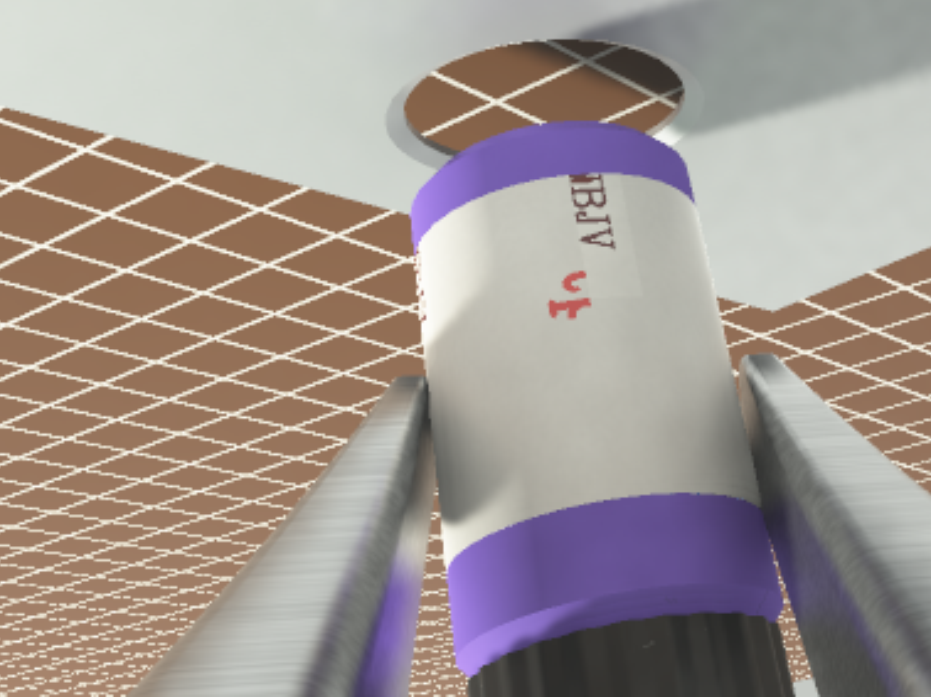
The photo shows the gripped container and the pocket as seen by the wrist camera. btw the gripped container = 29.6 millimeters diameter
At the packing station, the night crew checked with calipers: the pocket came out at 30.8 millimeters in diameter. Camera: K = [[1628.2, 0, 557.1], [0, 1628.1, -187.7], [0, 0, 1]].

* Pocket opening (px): [545, 116]
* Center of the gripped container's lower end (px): [547, 181]
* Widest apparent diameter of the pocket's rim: 282 px
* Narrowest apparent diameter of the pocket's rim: 124 px
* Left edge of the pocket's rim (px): [404, 127]
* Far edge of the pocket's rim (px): [549, 174]
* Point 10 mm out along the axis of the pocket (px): [551, 202]
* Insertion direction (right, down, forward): [-0.07, -0.80, 0.59]
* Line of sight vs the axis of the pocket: 64°
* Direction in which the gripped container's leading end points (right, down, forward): [-0.15, -0.76, 0.63]
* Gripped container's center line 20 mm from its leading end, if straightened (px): [561, 371]
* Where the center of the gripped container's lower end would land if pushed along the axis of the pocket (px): [542, 115]
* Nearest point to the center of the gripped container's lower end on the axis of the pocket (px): [550, 182]
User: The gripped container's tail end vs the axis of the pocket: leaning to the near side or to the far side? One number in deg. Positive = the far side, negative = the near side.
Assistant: -3
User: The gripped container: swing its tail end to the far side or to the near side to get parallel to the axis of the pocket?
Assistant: Far side
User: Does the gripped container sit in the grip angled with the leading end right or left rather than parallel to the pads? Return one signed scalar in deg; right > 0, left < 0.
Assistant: -5
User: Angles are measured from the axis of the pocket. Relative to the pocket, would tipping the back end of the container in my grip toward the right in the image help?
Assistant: No
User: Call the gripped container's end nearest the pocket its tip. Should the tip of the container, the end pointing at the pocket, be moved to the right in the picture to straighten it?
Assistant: Yes
